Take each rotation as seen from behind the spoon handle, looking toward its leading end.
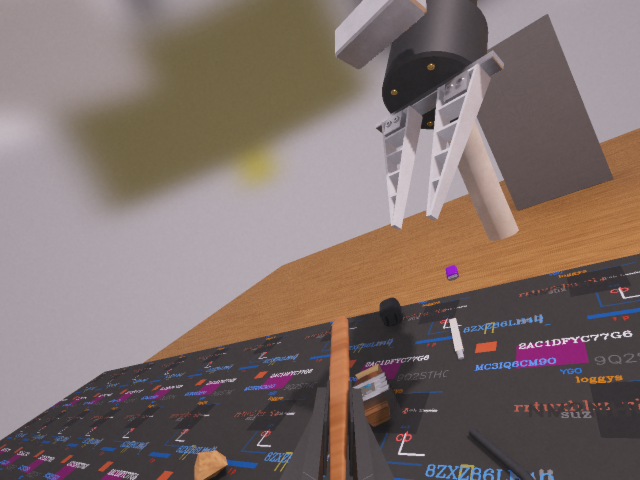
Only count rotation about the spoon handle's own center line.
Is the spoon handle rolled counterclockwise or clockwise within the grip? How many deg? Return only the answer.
28 degrees counterclockwise
